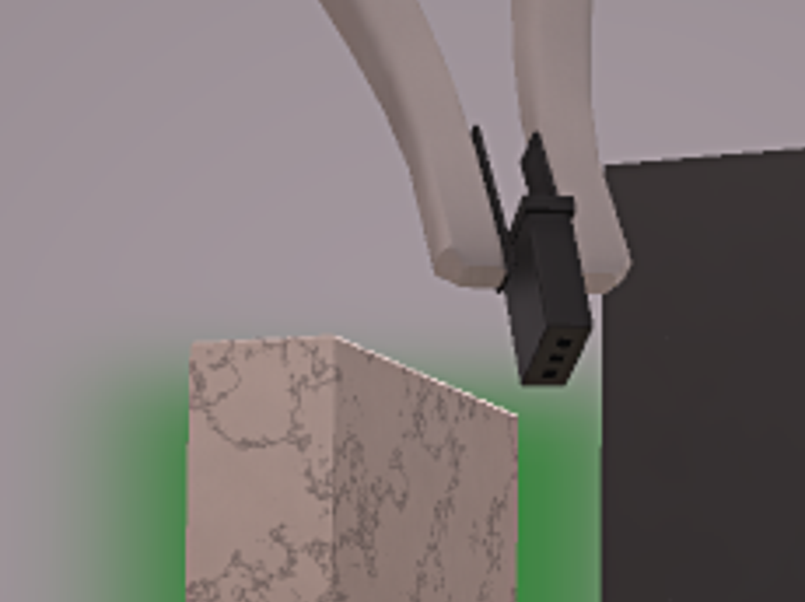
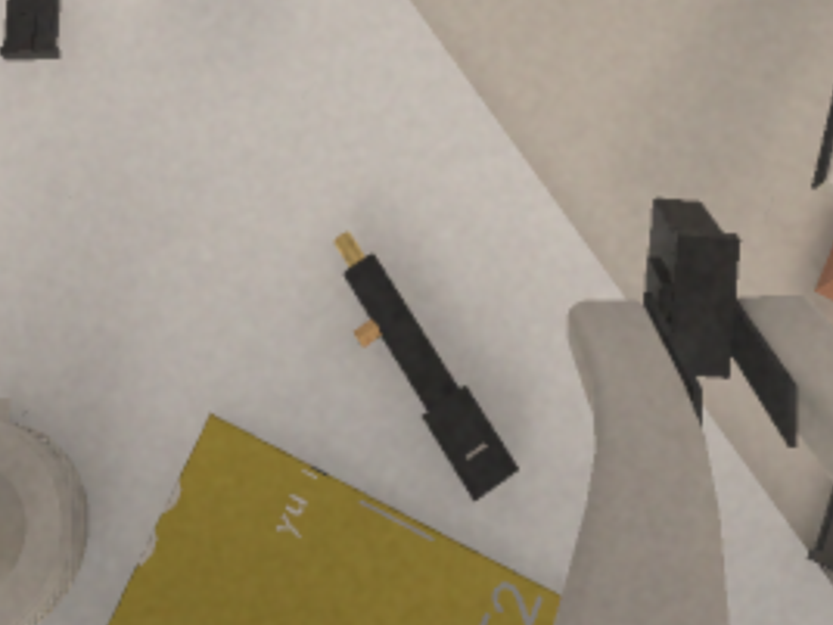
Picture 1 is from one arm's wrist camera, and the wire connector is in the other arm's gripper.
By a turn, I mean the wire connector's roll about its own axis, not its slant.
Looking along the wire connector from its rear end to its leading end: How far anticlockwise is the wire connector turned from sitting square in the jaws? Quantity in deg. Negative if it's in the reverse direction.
-6
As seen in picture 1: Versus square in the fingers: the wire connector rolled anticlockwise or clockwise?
anticlockwise
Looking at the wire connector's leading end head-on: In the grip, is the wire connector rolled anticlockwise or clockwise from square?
anticlockwise
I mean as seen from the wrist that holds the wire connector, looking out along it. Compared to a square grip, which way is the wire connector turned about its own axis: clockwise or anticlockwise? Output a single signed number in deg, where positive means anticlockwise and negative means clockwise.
-6
